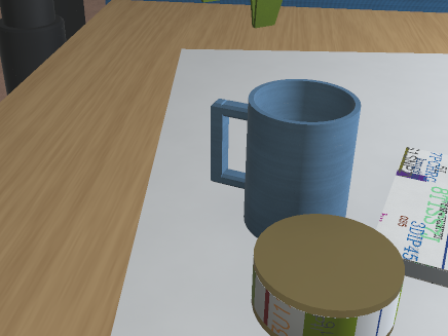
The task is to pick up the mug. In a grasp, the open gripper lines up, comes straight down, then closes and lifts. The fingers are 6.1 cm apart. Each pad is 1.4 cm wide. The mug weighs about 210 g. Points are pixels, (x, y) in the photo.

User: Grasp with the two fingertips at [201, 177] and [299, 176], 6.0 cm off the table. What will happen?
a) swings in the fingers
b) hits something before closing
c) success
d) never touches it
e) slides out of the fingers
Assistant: b
